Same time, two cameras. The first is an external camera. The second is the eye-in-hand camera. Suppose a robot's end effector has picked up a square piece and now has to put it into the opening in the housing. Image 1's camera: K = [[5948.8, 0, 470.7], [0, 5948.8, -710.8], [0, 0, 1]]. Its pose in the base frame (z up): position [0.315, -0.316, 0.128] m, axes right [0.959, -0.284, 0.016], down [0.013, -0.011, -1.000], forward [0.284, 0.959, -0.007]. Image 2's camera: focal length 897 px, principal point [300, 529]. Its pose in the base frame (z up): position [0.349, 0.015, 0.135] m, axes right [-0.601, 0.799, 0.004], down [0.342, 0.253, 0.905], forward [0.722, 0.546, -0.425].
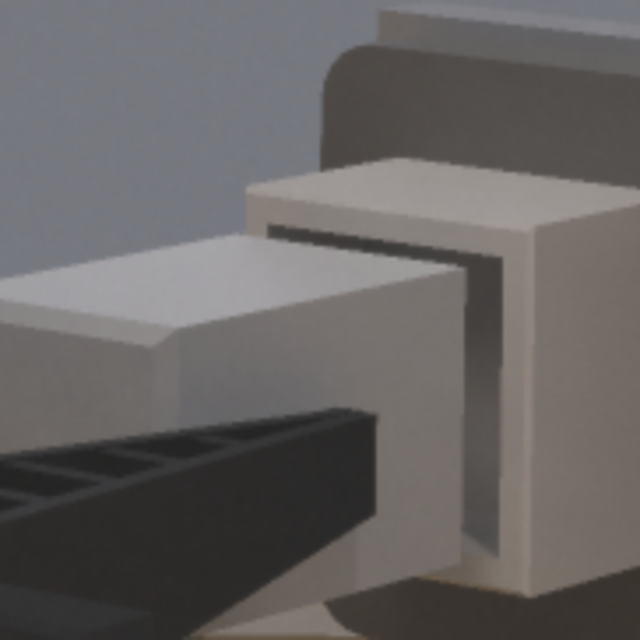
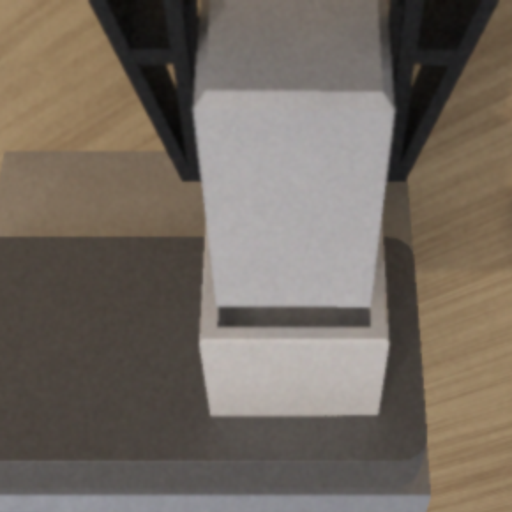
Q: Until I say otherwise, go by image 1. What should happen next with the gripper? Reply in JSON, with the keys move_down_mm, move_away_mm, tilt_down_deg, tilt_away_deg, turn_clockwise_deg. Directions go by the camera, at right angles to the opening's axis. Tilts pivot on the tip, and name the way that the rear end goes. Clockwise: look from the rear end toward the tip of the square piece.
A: {"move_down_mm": 0.0, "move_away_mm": 0.1, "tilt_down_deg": 0, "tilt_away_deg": 0, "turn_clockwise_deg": 0}

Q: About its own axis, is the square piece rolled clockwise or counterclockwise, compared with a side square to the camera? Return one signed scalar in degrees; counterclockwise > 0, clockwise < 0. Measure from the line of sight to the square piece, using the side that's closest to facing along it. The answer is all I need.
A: -17.4
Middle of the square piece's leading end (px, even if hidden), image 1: [357, 393]
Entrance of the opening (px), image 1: [381, 388]
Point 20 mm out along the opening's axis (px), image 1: [193, 433]
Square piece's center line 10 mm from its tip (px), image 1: [264, 415]
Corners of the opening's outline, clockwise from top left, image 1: [267, 223], [503, 257], [498, 559], [263, 516]
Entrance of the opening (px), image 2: [294, 267]
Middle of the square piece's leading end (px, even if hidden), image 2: [293, 253]
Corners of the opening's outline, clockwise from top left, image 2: [222, 211], [365, 211], [371, 327], [217, 327]
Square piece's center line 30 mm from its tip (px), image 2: [293, 48]
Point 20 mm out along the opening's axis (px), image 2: [294, 148]
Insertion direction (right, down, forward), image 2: [-0.01, 0.43, 0.90]
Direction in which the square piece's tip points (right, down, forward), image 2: [-0.01, 0.43, 0.91]
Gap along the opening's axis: 2.8 mm
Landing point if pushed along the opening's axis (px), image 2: [293, 267]
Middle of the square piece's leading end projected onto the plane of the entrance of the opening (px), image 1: [382, 387]
